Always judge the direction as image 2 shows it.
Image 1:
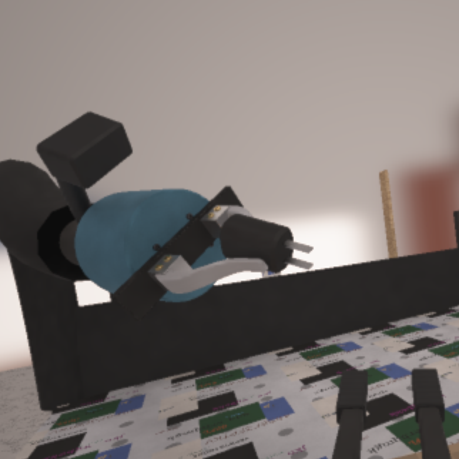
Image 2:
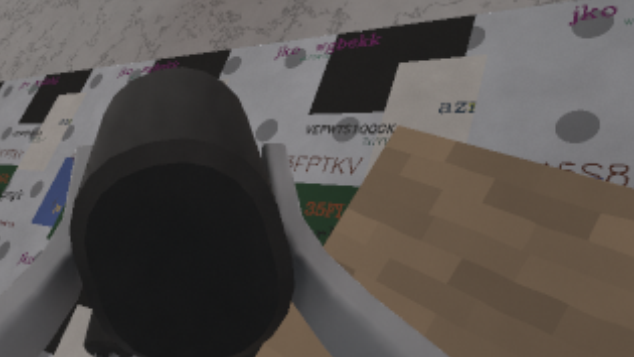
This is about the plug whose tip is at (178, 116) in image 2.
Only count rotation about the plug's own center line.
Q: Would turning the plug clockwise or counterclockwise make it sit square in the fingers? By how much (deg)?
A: clockwise, 15 deg

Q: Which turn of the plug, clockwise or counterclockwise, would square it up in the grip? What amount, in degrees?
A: clockwise, 15 deg

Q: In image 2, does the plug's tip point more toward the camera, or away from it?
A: away
